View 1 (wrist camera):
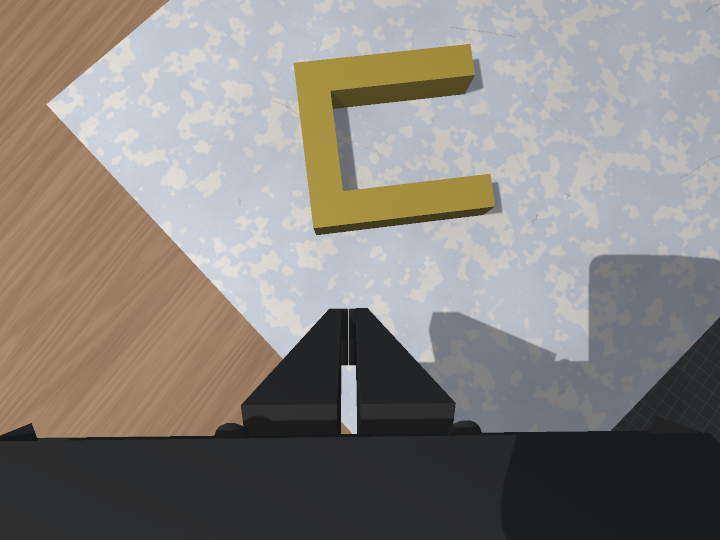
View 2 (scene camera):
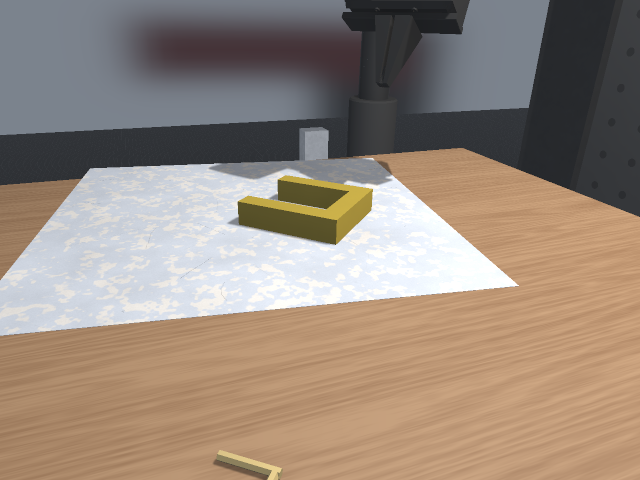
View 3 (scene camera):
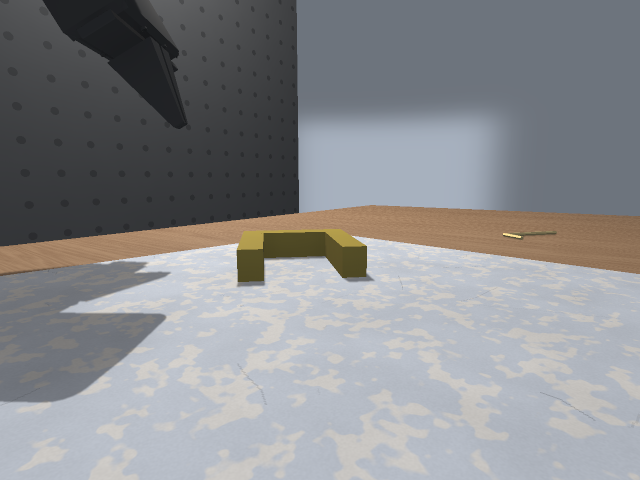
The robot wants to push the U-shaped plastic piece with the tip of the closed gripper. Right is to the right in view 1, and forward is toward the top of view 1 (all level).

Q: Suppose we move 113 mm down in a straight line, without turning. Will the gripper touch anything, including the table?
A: Yes.
